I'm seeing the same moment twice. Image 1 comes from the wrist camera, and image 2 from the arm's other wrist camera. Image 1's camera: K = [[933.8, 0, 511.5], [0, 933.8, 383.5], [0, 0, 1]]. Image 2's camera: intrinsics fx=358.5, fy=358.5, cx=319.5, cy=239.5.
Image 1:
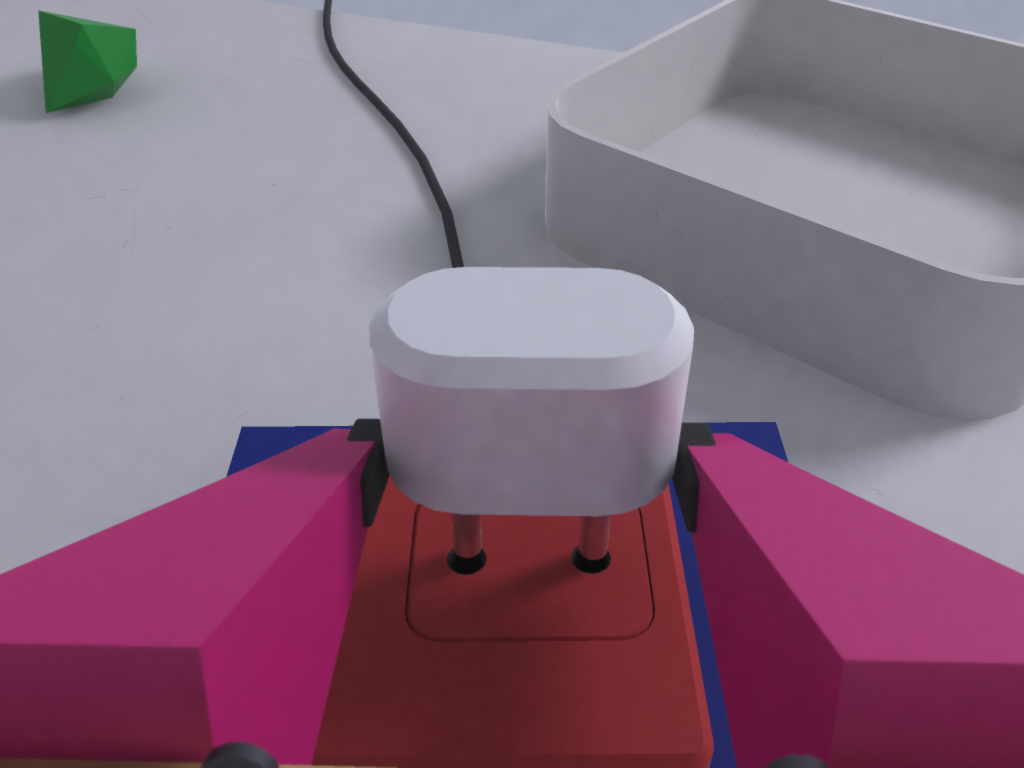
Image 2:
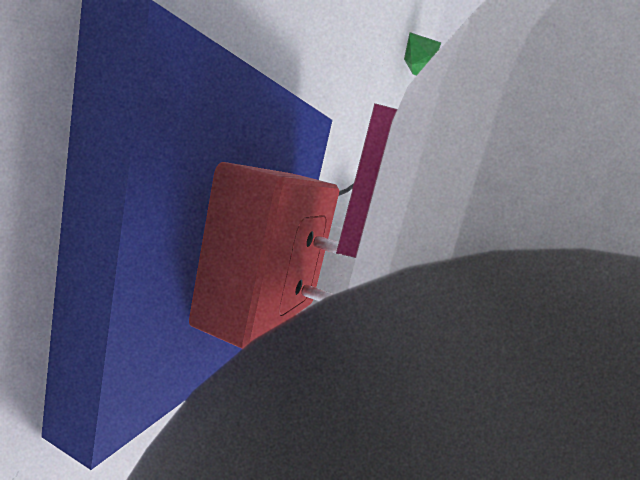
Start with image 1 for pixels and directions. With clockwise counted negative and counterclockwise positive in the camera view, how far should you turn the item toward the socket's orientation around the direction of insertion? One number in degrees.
+2°
